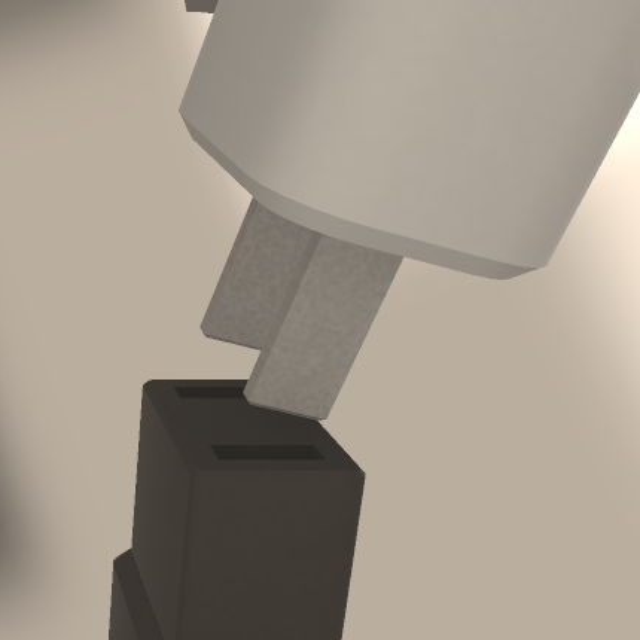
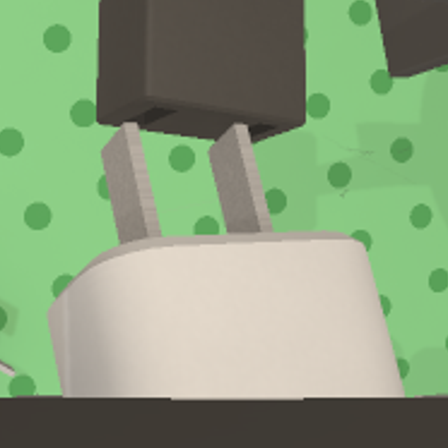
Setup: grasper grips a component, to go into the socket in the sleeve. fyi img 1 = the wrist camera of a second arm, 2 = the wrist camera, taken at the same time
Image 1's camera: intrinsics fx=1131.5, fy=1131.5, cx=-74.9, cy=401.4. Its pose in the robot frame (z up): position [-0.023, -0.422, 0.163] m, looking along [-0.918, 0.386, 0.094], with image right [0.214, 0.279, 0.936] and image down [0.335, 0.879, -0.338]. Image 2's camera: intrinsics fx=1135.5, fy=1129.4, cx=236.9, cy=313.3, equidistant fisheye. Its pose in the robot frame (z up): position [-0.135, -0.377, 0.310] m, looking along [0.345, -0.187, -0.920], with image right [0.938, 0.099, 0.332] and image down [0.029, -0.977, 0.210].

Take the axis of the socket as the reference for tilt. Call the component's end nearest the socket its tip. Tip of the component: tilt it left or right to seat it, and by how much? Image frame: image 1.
Right by 16°

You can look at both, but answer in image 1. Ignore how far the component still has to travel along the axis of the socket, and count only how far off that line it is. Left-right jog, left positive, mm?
0.7 mm

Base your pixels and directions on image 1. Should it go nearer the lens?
Yes

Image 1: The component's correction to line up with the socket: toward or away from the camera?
Toward

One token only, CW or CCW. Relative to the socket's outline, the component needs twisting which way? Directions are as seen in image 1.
CW

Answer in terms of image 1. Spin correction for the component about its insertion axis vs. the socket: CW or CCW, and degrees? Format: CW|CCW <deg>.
CW 3

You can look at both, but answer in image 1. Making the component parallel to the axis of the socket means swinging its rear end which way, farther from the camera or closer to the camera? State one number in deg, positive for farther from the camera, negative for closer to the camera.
1
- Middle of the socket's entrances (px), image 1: (243, 420)
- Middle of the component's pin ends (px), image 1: (257, 374)
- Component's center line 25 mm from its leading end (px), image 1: (393, 64)
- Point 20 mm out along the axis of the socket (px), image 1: (270, 157)
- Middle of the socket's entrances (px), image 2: (201, 124)
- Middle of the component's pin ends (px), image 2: (173, 134)
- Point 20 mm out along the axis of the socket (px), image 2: (200, 308)
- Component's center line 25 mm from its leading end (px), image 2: (226, 363)
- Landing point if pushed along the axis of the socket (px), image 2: (173, 114)
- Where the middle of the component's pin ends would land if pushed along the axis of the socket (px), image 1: (254, 399)
